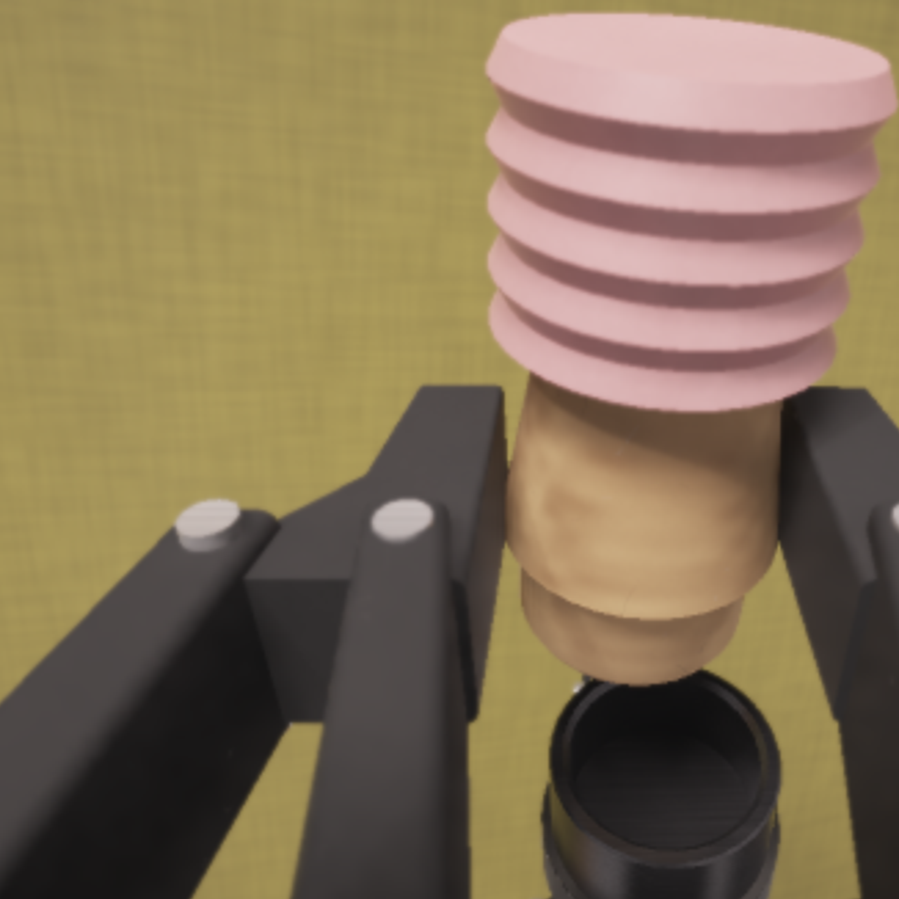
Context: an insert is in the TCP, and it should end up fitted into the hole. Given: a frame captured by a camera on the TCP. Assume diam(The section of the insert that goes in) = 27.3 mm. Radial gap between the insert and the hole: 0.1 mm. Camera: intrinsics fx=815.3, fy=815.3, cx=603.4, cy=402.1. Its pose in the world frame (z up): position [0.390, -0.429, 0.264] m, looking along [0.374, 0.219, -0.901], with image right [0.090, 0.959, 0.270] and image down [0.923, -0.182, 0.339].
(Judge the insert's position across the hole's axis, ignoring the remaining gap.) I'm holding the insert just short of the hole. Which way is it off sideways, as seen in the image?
Left.
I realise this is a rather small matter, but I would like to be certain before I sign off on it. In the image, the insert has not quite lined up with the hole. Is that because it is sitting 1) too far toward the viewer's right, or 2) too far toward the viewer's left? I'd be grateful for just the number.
2
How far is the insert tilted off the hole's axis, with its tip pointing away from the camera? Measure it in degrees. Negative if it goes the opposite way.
+1
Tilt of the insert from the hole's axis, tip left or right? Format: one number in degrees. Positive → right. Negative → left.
-3
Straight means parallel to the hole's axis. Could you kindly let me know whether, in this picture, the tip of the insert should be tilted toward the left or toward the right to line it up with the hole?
The tip should be tilted toward the right.
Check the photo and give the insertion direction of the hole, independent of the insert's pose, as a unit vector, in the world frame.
[0.98, -0.05, -0.18]
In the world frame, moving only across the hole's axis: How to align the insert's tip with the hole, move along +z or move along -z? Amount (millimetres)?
+z, 1.8 mm
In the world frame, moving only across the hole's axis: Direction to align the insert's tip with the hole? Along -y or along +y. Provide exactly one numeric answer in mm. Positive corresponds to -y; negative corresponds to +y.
-5.5
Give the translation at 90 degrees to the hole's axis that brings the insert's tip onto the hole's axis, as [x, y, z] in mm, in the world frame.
[0.6, 5.5, 1.8]
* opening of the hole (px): [664, 750]
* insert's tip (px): [629, 599]
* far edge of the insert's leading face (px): [635, 530]
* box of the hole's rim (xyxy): [569, 673, 761, 843]
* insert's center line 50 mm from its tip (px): [674, 212]
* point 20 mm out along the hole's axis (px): [672, 653]
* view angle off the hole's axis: 36 degrees
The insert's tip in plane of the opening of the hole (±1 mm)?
no
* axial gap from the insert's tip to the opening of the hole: 29.4 mm
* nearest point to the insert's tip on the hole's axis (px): [676, 600]
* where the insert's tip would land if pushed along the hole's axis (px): [624, 748]
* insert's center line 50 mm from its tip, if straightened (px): [643, 207]
